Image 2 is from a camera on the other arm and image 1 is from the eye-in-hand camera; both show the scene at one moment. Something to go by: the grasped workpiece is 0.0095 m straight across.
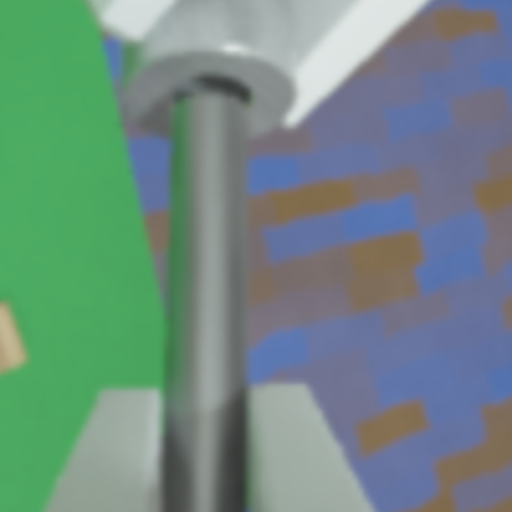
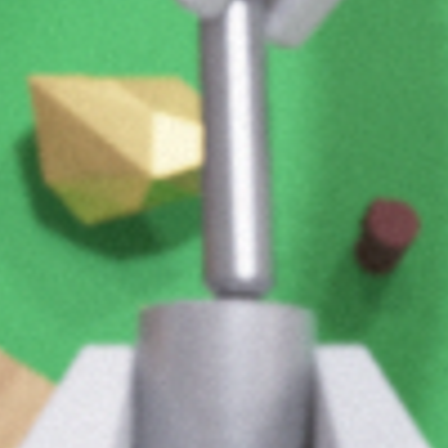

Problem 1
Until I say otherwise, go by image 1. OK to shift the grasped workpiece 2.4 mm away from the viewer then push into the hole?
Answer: Not yet. Tilt the grasped workpiece's tail end 2° to the right and 6° toward the viewer, pivoting on its tip. Then make that move, and push it straight in.

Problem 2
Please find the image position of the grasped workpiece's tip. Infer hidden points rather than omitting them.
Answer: (210, 101)

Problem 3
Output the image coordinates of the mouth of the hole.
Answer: (209, 100)

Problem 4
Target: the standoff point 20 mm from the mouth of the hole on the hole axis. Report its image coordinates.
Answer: (213, 240)

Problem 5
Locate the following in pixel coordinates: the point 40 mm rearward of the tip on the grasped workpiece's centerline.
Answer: (205, 420)

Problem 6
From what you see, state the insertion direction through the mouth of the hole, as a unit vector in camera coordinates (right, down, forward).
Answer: [-0.02, -0.85, 0.52]

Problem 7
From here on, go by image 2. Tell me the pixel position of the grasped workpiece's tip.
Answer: (240, 297)

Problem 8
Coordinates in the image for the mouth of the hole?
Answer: (226, 312)

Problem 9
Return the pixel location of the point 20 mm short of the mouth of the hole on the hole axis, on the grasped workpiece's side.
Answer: (229, 158)

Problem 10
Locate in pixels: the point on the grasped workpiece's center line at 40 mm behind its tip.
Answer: (231, 12)

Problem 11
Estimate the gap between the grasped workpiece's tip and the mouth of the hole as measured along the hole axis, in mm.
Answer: 1.7 mm

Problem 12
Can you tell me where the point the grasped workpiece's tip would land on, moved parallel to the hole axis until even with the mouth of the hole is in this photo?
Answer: (240, 310)

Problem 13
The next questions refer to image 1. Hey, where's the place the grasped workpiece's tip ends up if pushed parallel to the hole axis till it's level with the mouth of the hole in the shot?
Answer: (209, 89)
